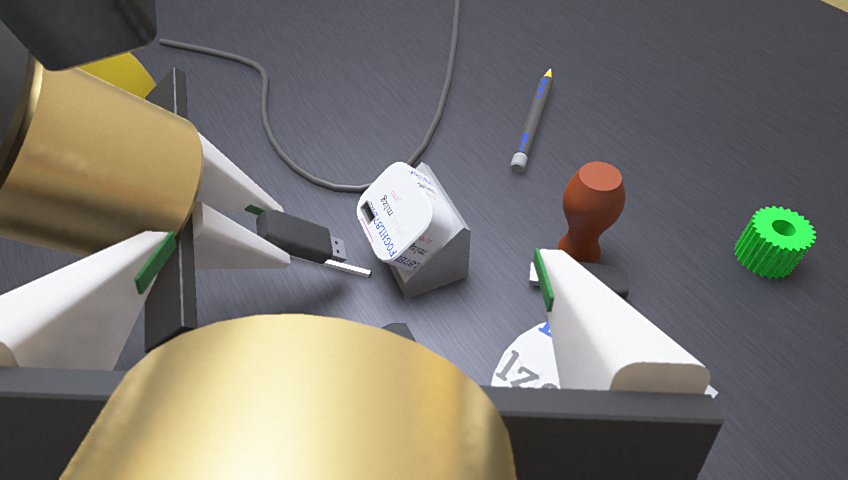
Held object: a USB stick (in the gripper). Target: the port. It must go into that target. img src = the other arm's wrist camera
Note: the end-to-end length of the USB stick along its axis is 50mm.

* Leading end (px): (342, 251)
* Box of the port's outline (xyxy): [360, 200, 375, 223]
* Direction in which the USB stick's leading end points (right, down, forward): [0.64, 0.25, 0.73]
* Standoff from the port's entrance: 1.3 mm
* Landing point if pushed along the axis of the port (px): (344, 252)
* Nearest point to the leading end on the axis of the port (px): (366, 211)

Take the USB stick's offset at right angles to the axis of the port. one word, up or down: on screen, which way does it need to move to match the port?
up

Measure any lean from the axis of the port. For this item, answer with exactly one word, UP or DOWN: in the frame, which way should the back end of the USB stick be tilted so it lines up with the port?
UP

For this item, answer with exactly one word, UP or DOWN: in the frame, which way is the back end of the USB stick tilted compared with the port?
DOWN

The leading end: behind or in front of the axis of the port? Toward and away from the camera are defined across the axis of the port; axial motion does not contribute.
Behind

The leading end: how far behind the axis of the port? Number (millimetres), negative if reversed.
5.1

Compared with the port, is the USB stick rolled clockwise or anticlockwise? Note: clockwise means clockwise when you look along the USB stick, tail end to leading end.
Clockwise

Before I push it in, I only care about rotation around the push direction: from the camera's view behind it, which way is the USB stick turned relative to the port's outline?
Clockwise
